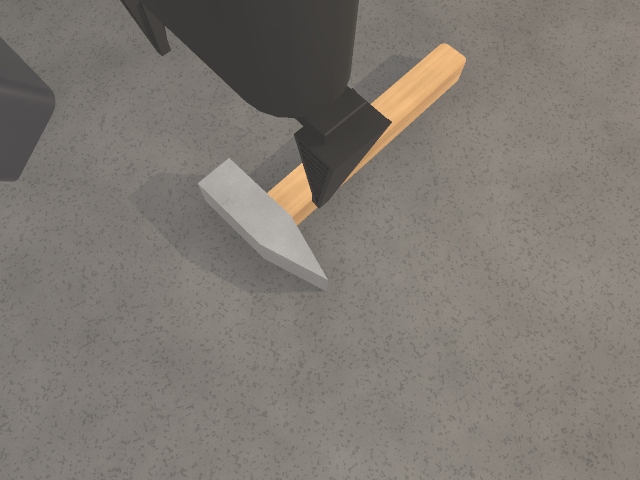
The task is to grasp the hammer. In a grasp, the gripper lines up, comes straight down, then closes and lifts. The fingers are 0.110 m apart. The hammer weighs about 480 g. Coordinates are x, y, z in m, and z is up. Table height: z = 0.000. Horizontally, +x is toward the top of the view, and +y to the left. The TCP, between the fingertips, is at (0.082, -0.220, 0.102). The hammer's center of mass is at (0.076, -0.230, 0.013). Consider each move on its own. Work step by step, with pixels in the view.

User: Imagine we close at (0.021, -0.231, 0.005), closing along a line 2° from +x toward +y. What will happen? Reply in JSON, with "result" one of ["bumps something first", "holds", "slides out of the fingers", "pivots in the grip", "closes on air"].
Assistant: Open fingertips: (270, 215) and (271, 389)
Their height above the table: 0.005 m
Way in: a finger hits the hammer at (264, 202).
Answer: {"result": "bumps something first"}

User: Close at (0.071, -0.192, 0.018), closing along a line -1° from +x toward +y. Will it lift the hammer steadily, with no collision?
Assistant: Open fingertips: (199, 299) and (218, 139)
Their height above the table: 0.018 m
Way in: clear.
The fingers overlap it by 0.008 m from their tips.
They meet a corner or a slope.
That's too steep for friction to hold.
Answer: No.

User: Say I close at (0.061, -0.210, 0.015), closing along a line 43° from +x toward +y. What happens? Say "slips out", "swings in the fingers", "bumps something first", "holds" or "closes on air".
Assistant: Open fingertips: (185, 174) and (298, 292)
Their height above the table: 0.015 m
Way in: clear.
The fingers overlap it by 0.011 m from their tips.
They meet a corner or a slope.
That's too steep for friction to hold.
Answer: slips out

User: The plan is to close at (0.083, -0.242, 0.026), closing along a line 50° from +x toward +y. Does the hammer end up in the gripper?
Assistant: Open fingertips: (226, 142) and (359, 244)
Their height above the table: 0.026 m
Way in: clear.
Between the pads: nothing. They close 0.005 m to the side of it.
Answer: No.

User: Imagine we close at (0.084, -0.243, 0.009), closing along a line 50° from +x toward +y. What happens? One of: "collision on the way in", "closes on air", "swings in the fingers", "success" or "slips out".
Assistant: Open fingertips: (231, 155) and (358, 252)
Their height above the table: 0.009 m
Way in: clear.
The fingers overlap it by 0.011 m from their tips.
Width at the pads: 0.023 m
Once gripped, the pads press on it about 5° from head-on.
Weight: about 480 g
Center of mass: (272, 210), 0.015 m horizontally from the middle of where it's gripped
The pads can hold that.
Answer: success
